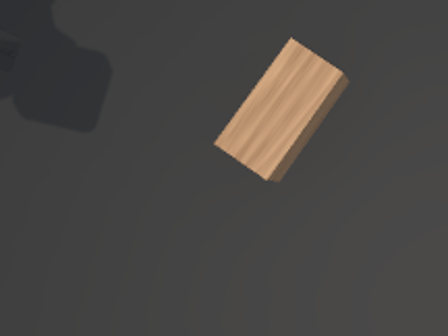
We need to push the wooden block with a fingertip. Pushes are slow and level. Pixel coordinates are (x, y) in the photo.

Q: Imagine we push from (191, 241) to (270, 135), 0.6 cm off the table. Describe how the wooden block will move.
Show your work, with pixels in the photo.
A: In the photo, it goes mostly up.
The center of mass is at (285, 111).
The push's line passes through the center of mass.
Pushing up, through the center of mass, slides it with almost no turn.
Answer: It slides along with almost no turn.
